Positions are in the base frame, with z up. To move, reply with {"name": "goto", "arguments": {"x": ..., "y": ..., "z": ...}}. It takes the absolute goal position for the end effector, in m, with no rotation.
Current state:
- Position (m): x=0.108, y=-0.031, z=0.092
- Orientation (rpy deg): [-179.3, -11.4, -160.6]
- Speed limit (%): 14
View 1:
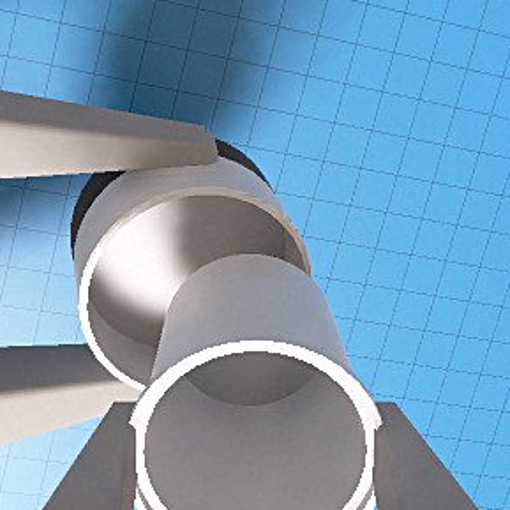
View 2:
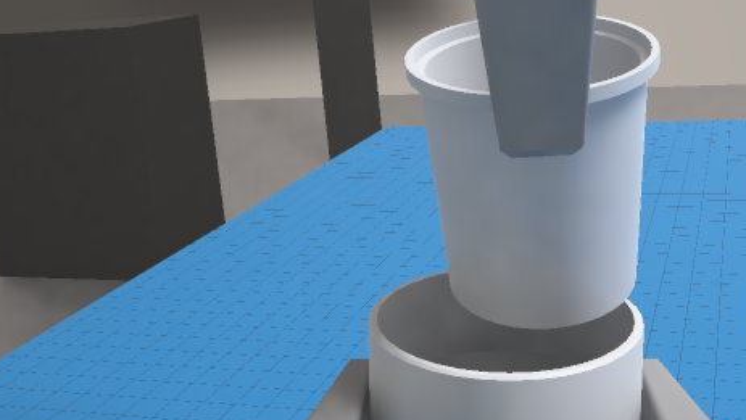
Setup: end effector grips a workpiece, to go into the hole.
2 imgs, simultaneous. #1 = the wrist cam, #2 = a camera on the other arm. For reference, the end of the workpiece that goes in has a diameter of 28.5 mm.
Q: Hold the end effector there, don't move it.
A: {"name": "goto", "arguments": {"x": 0.108, "y": -0.031, "z": 0.092}}
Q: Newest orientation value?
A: [-179.3, -11.4, -160.6]
